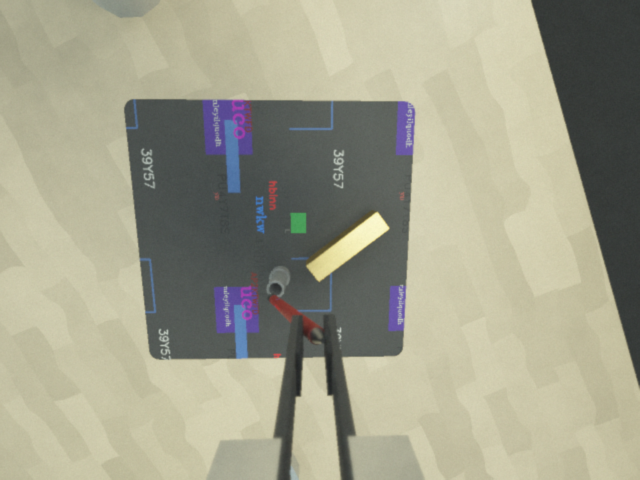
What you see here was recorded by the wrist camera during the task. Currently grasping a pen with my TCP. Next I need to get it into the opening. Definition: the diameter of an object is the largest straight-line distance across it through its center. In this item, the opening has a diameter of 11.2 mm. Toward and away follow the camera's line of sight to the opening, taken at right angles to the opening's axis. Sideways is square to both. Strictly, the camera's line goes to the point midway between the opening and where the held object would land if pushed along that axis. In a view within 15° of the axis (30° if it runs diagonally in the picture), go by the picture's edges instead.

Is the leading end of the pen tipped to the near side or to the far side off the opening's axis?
Far side
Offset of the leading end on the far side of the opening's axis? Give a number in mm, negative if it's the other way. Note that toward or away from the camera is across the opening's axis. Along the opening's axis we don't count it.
+6.5
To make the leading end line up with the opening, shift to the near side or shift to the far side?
Near side
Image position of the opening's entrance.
(275, 289)
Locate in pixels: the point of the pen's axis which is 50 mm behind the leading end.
(281, 306)
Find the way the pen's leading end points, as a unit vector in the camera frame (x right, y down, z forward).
[-0.29, 0.07, 0.95]
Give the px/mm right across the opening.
1.2
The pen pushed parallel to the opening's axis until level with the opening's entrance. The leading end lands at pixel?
(272, 296)
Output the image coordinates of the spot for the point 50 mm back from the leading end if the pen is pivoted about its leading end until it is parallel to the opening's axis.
(261, 324)
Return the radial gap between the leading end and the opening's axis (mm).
6.6 mm
